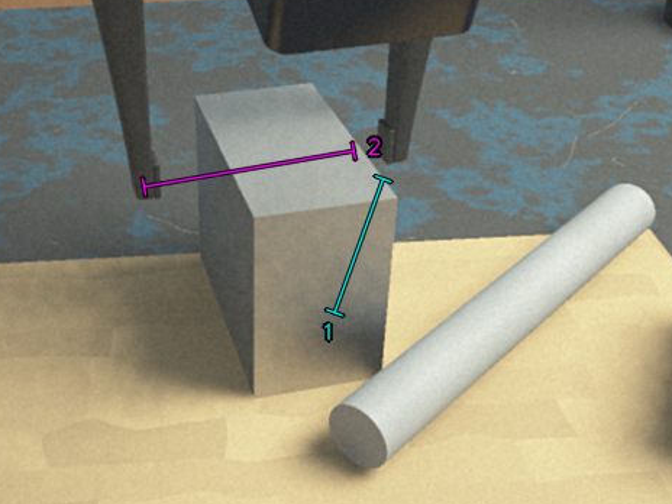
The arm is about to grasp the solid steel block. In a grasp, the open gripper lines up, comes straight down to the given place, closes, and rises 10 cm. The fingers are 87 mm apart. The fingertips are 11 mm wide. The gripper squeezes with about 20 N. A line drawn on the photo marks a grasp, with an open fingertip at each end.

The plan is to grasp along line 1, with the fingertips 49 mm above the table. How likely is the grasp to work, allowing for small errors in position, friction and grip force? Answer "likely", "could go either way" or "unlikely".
unlikely
